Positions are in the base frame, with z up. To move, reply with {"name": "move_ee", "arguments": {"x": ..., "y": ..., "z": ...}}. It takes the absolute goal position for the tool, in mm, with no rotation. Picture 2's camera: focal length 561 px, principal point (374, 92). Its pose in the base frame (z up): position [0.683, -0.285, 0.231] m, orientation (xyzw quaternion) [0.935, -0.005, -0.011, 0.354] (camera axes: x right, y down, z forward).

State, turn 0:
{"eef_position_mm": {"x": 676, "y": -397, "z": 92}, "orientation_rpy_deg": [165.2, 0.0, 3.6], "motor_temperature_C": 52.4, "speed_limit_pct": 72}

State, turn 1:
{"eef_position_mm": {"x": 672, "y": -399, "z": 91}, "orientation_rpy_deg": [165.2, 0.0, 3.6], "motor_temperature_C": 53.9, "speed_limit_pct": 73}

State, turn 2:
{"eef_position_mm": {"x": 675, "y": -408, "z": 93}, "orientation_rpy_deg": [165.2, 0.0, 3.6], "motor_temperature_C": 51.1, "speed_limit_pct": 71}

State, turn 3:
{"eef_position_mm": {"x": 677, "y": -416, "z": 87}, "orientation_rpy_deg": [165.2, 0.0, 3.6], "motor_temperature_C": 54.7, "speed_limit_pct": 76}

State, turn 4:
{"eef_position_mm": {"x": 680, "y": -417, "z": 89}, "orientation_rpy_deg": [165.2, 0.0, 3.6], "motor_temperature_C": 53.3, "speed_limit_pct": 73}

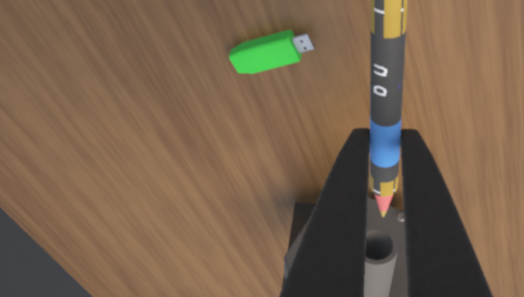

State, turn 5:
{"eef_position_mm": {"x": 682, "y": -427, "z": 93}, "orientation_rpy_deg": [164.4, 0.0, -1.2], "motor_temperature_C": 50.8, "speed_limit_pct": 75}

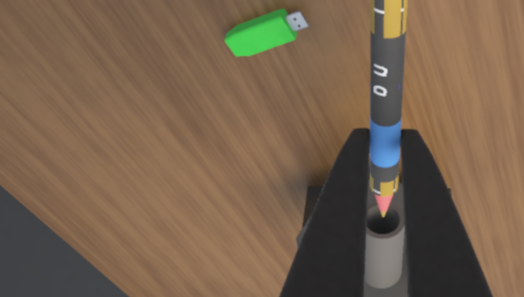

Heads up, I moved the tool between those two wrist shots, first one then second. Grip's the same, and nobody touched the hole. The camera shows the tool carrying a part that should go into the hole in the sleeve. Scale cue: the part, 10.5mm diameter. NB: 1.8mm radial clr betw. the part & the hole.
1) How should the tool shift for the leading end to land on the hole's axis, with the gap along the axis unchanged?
{"name": "move_ee", "arguments": {"x": 682, "y": -427, "z": 94}}
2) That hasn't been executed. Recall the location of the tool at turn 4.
{"x": 680, "y": -417, "z": 89}
